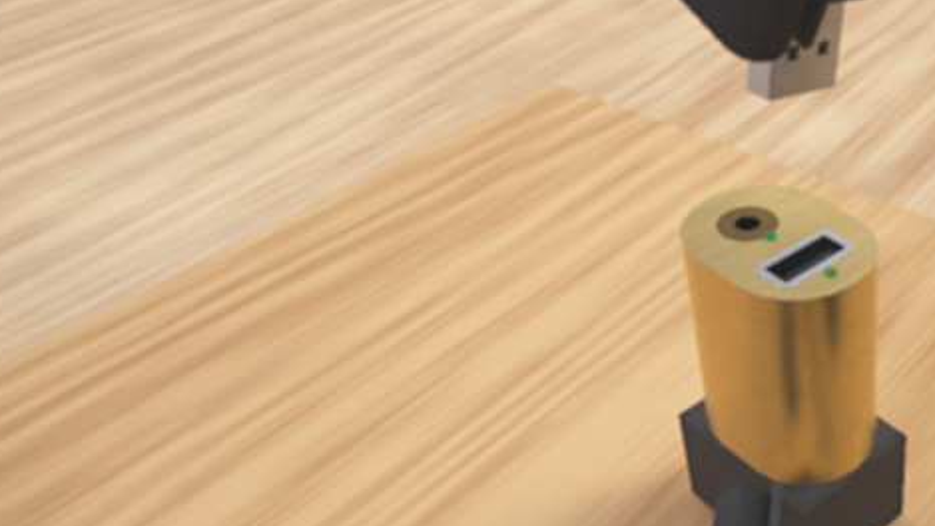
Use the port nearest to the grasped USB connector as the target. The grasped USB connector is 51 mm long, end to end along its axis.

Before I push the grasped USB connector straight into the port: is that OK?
Not yet. Tilt the grasped USB connector's back end 8° left and 7° closer to the camera, pivoting on its tip. Shift the grasped USB connector 1 mm right and 1 mm farther from the camera. Then push it straight in.
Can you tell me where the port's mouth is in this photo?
(805, 258)
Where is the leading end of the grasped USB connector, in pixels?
(791, 89)
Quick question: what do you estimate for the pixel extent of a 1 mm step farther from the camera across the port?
4.0
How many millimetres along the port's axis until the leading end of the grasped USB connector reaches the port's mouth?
27 mm
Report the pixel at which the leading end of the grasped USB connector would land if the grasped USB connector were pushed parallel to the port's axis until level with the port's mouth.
(800, 261)
